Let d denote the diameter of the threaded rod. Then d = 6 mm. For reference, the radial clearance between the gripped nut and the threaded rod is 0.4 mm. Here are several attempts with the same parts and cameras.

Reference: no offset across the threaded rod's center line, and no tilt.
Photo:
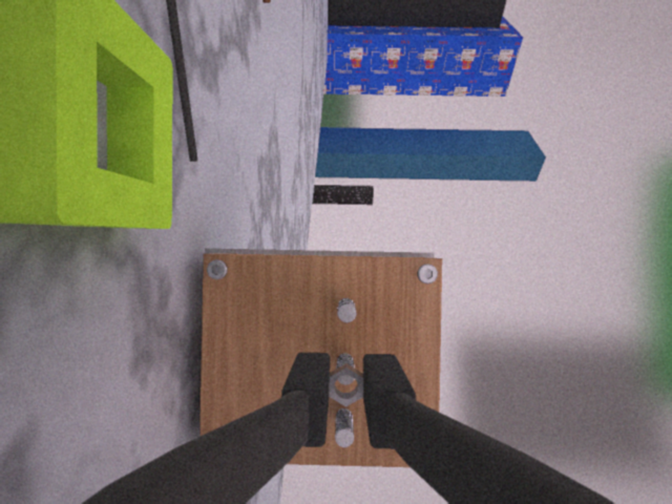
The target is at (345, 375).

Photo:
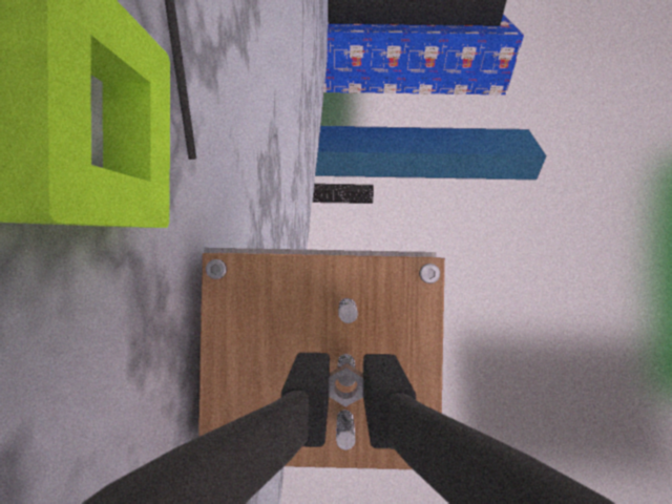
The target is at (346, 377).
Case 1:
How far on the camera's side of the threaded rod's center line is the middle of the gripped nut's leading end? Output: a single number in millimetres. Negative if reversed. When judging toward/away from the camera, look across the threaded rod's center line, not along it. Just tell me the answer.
-0.2

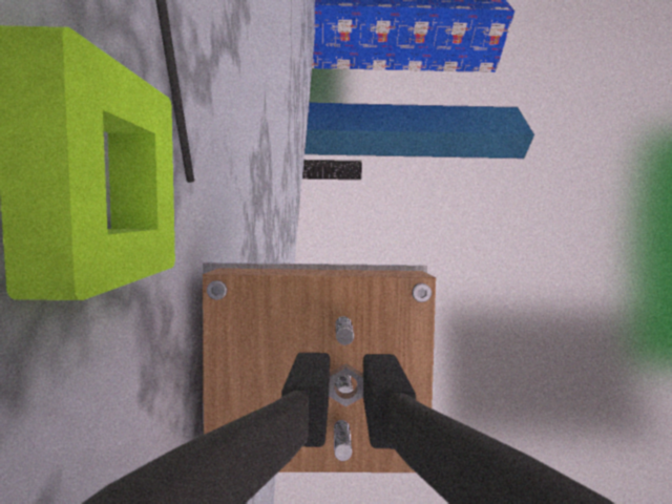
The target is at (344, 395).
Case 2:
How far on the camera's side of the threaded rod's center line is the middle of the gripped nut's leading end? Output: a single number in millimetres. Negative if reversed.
8.9

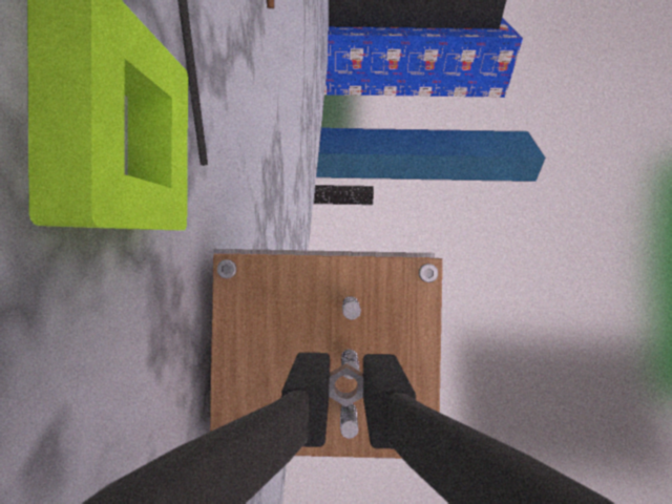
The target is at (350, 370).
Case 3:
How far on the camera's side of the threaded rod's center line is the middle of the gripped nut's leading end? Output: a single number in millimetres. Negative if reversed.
0.2
